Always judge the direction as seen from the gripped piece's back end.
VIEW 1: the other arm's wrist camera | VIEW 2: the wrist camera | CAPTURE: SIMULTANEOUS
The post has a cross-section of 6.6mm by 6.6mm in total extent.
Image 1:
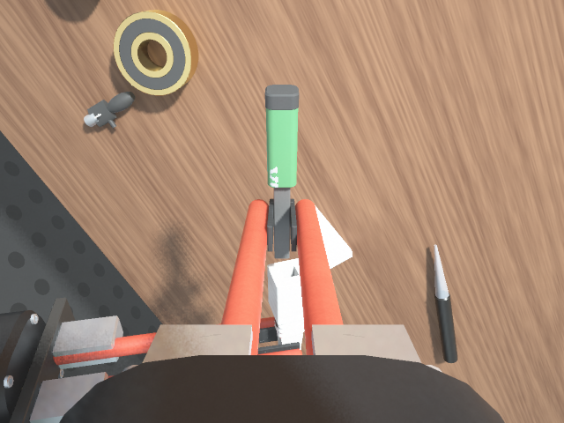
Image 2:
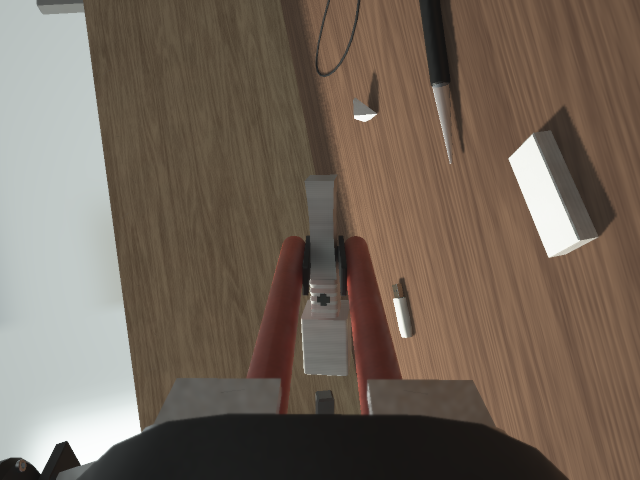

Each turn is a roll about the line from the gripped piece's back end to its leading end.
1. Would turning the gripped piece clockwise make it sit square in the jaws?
no
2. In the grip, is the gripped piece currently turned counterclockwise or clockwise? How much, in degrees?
7° clockwise
